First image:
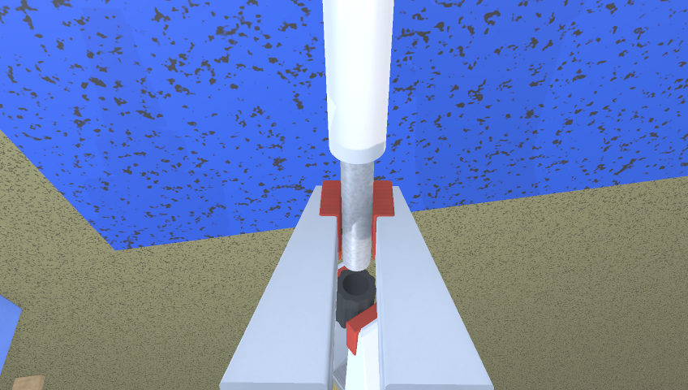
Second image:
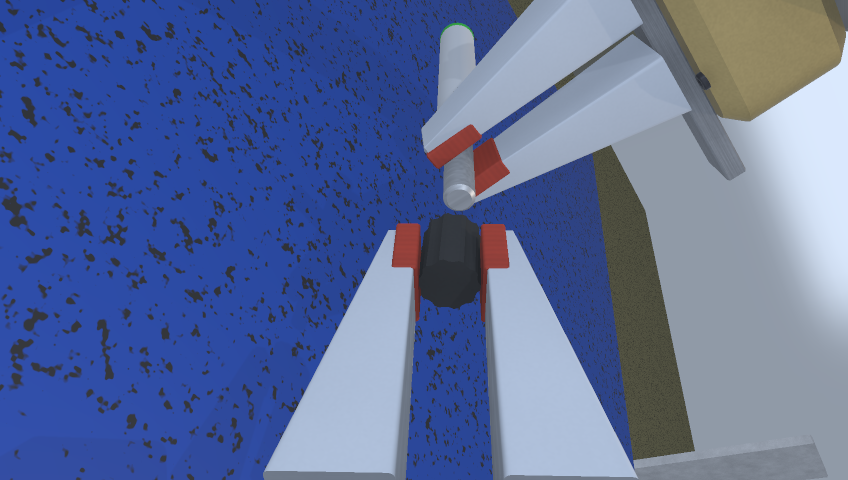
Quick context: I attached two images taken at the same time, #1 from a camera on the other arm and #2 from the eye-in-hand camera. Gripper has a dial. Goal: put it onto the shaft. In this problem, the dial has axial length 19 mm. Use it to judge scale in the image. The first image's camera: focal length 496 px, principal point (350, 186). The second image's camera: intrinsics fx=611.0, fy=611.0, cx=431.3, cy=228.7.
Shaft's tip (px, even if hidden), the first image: (356, 261)
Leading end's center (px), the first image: (355, 284)
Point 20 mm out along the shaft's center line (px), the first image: (356, 297)
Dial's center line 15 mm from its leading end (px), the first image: (353, 307)
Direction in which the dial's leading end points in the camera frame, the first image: [0.05, -0.71, -0.70]
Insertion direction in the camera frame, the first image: [-0.01, -0.72, -0.70]
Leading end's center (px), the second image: (452, 237)
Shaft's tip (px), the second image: (459, 199)
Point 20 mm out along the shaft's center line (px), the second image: (460, 246)
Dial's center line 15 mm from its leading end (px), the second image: (449, 274)
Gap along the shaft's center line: 15 mm
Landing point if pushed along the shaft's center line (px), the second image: (452, 202)
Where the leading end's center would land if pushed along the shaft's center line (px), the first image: (355, 256)
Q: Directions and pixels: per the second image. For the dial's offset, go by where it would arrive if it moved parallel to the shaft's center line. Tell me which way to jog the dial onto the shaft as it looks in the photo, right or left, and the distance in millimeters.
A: Right, 2 millimeters
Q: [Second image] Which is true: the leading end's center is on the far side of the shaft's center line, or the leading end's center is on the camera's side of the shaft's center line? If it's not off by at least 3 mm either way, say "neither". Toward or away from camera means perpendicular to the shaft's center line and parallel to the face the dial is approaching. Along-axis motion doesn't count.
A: neither
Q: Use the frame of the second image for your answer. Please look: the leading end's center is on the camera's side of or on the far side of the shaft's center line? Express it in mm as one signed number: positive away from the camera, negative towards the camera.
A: +1
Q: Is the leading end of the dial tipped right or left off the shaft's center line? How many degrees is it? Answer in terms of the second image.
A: Right, 3°
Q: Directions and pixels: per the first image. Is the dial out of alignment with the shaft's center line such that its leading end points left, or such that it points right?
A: Right
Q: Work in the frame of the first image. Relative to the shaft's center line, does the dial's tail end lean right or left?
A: Left
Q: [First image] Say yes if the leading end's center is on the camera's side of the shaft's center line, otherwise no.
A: No
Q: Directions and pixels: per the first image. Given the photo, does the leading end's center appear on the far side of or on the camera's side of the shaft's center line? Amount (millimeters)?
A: Far side, 2 mm
